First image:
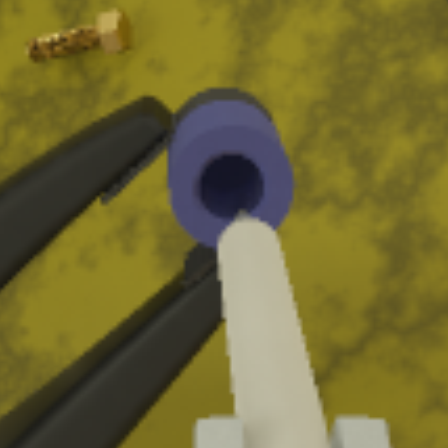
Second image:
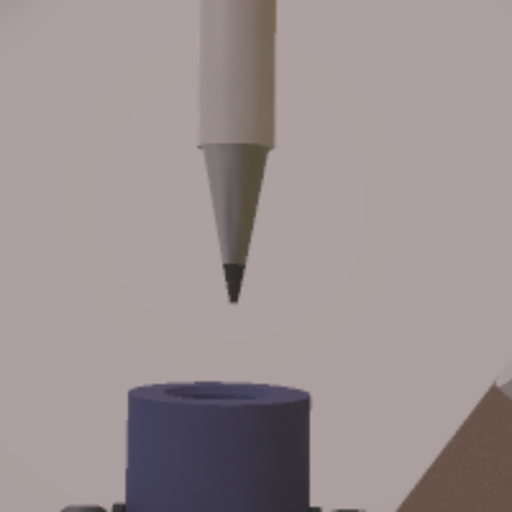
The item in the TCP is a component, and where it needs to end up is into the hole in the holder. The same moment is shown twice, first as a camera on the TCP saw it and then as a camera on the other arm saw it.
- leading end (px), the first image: (242, 212)
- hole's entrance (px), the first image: (231, 189)
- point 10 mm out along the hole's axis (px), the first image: (234, 203)
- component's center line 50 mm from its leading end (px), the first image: (259, 308)
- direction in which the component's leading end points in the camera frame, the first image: [0.01, -0.50, 0.87]
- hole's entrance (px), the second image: (219, 392)
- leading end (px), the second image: (233, 303)
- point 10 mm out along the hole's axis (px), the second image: (220, 319)
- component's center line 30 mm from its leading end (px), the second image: (236, 89)
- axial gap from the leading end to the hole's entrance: 12.2 mm
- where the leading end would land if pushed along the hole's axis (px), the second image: (232, 392)
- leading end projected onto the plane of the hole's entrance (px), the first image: (238, 194)

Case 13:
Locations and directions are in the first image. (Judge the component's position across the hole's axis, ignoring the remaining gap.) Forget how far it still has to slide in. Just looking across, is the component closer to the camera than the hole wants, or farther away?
farther away

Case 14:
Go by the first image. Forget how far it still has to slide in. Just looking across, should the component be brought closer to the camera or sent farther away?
closer

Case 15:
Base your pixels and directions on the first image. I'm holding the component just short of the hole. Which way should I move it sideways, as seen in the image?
Left.

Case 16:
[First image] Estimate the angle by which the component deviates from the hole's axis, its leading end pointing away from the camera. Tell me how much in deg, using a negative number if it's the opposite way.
0

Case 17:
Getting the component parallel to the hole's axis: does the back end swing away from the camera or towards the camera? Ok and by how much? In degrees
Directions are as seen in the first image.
0°

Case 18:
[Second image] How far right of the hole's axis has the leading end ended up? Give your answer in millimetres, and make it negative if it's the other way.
1.8

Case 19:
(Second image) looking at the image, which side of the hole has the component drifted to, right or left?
right
